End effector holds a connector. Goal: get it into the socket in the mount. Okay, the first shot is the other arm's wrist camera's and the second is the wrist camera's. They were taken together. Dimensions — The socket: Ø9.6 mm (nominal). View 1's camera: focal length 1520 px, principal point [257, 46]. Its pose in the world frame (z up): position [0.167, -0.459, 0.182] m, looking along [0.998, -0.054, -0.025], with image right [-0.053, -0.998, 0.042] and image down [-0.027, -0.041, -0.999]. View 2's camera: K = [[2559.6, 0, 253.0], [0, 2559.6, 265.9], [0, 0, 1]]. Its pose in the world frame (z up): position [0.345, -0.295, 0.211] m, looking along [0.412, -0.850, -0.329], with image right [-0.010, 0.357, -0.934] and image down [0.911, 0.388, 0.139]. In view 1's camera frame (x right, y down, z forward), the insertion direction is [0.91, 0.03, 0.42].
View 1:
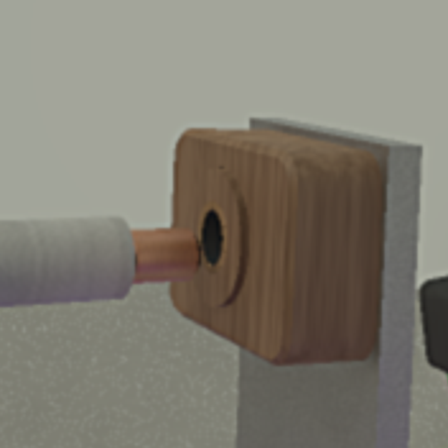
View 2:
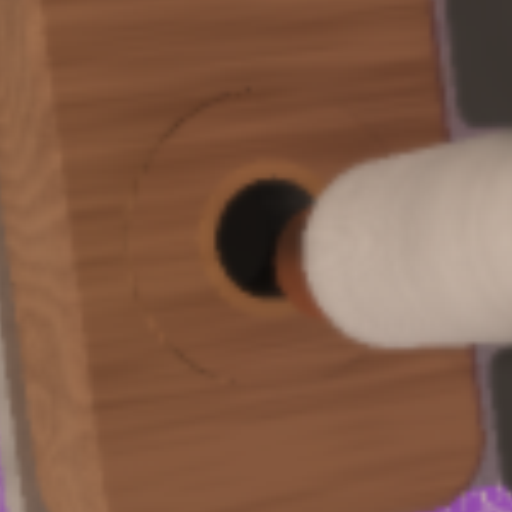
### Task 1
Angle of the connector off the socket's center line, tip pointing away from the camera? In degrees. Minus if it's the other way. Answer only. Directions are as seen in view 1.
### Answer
4

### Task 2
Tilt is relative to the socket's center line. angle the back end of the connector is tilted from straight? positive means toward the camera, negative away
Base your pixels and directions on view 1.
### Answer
+4°

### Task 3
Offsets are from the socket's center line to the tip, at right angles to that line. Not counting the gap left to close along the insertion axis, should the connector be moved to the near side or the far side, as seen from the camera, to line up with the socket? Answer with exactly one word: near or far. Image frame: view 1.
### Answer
near

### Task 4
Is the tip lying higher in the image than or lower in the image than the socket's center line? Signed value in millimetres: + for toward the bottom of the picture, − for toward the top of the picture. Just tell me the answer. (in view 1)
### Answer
2.6

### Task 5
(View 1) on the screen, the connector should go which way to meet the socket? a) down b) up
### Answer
b

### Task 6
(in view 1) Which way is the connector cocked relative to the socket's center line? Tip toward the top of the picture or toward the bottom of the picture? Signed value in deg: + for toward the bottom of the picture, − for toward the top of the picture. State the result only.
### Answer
-1

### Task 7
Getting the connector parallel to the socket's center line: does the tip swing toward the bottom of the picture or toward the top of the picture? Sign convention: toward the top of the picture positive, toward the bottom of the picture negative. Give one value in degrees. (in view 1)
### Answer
-1
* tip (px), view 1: [193, 253]
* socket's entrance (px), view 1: [212, 237]
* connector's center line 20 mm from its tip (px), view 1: [85, 259]
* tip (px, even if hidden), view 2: [323, 263]
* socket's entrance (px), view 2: [272, 238]
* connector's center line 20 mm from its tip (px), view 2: [424, 248]
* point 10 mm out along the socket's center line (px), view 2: [318, 240]
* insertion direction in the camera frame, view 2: [-0.33, -0.02, 0.94]
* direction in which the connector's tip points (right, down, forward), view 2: [-0.33, 0.05, 0.94]
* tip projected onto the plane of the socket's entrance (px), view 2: [312, 262]
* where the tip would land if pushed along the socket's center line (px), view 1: [206, 253]

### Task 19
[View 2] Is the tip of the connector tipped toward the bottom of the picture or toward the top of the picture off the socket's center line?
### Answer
down

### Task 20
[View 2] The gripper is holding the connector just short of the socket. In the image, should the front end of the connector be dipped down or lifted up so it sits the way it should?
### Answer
up
